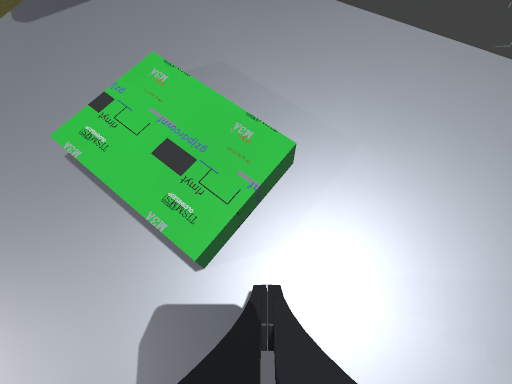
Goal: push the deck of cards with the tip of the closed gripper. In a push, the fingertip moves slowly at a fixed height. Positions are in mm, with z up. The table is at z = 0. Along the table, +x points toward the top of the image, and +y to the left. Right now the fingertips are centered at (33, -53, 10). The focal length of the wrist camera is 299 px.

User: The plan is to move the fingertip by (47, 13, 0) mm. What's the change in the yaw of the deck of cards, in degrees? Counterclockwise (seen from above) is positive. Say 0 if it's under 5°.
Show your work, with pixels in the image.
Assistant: The push goes from (267, 294) to (236, 184).
In the image, it goes mostly up.
The center of mass is at (176, 150).
The push's line passes right of the center of mass.
Pushing up, right of the center of mass, turns it counterclockwise.
Answer: 10

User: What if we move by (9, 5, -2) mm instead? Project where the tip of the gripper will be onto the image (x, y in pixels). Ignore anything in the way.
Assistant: (254, 272)

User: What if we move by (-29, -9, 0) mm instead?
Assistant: (293, 382)
